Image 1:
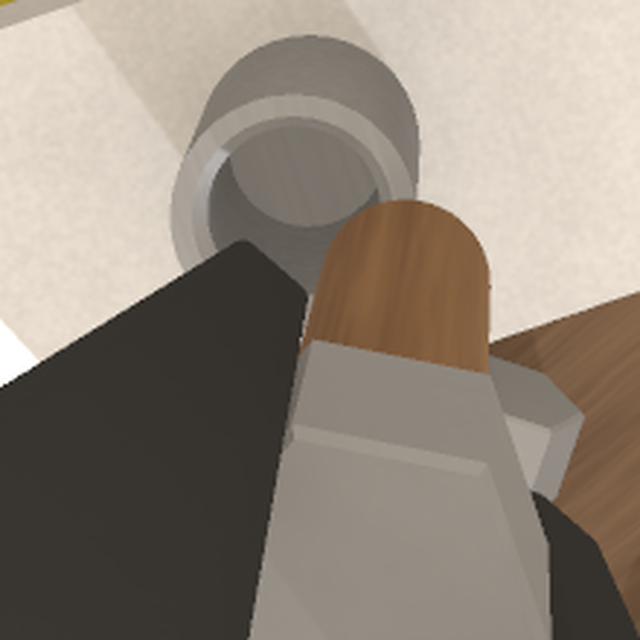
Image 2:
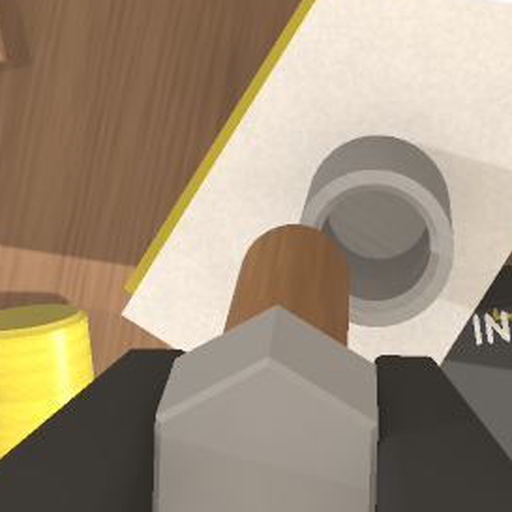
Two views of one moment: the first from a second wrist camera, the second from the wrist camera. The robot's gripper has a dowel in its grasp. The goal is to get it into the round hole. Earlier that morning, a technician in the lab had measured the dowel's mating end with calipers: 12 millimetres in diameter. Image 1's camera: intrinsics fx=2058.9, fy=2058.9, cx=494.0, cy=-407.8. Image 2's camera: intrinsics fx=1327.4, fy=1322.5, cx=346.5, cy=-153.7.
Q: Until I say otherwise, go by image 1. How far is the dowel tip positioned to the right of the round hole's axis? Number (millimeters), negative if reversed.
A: 8.6
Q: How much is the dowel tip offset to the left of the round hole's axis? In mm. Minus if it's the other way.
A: -8.6
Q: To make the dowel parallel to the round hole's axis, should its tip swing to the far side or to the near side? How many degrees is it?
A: 1 deg to the near side
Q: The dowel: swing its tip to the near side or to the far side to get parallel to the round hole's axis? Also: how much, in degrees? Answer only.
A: 1 deg to the near side
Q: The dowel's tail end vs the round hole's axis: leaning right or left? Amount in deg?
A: 2 deg left
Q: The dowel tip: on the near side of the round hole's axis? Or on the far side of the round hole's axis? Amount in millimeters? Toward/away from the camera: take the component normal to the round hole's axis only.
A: 2.5 mm to the far side
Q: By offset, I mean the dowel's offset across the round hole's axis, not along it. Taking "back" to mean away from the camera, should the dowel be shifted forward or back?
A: forward
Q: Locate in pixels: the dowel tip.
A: (405, 284)
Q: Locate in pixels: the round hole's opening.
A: (293, 216)
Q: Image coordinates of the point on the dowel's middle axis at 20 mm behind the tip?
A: (388, 400)
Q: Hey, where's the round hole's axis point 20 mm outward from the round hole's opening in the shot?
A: (268, 327)
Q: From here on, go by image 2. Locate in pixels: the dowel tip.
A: (294, 278)
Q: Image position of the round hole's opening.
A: (374, 248)
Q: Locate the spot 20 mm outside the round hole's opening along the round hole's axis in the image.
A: (368, 314)
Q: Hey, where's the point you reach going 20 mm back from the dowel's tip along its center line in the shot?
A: (283, 351)
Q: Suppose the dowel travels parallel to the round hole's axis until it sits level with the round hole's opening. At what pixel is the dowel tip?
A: (297, 268)
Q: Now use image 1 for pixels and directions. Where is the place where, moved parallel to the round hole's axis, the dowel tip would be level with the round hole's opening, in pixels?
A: (406, 265)
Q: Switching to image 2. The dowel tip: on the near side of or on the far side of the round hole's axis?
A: Far side
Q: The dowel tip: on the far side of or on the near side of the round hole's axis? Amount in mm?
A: 3.8 mm to the far side
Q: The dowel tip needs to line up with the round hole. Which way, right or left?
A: Right
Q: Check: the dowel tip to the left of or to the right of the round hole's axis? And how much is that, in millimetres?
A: 8.1 mm left
